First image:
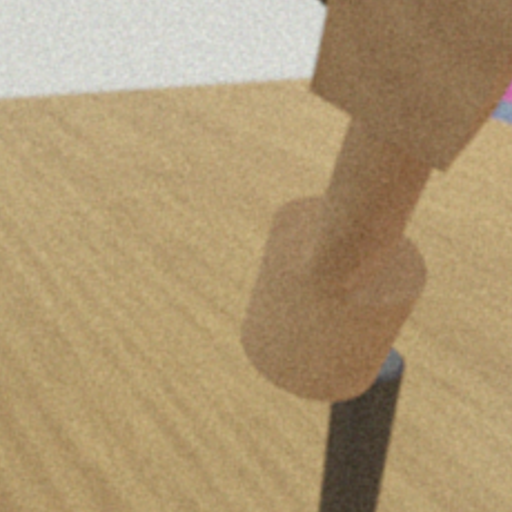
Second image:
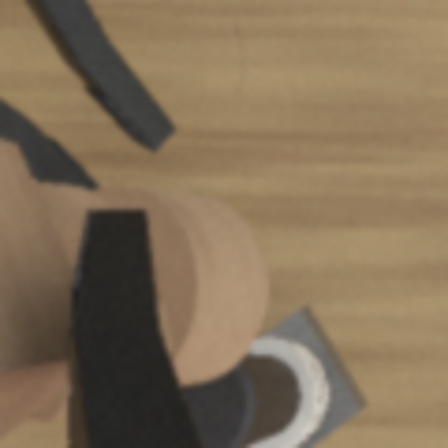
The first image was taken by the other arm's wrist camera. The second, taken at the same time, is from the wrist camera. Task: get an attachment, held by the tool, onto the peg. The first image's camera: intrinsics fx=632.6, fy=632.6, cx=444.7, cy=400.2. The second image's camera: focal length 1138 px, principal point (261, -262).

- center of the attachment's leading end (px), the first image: (312, 347)
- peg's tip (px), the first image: (371, 355)
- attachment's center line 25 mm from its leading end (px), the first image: (359, 234)
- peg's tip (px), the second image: (205, 405)
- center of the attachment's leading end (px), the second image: (191, 285)
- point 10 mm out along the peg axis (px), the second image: (192, 407)
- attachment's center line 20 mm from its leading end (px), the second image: (120, 287)
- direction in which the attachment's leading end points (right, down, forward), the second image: [0.40, 0.39, 0.83]
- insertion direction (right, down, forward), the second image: [0.13, 0.48, 0.87]
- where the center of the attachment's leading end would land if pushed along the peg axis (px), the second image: (199, 288)
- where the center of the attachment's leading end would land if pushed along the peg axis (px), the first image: (309, 380)
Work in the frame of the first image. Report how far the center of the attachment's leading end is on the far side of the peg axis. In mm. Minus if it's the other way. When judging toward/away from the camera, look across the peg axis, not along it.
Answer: -10.2
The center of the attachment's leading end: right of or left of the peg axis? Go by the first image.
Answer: left
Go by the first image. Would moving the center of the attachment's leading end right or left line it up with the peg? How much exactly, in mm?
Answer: 10.8 mm right
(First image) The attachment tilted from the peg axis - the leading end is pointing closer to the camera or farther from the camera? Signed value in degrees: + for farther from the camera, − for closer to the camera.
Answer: 10
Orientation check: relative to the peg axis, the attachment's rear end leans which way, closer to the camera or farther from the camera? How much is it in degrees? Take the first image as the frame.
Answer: 10 deg closer
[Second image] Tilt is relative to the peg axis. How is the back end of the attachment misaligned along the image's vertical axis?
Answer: Tilted down
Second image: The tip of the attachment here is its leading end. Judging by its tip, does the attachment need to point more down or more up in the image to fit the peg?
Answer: down
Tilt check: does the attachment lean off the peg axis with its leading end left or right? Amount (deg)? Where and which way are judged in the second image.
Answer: 16 deg right
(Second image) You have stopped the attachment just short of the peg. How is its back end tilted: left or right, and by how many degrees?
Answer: Left, 16°
